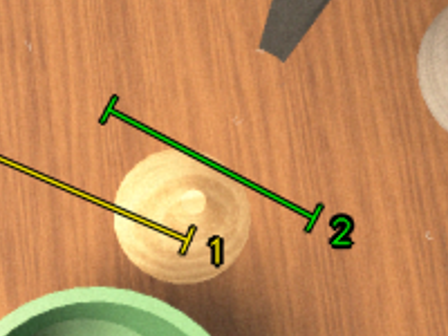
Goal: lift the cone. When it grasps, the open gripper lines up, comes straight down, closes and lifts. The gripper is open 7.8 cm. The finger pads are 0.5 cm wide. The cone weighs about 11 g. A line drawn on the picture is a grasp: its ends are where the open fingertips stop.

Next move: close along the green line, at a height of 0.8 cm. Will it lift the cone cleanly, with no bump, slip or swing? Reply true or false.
false
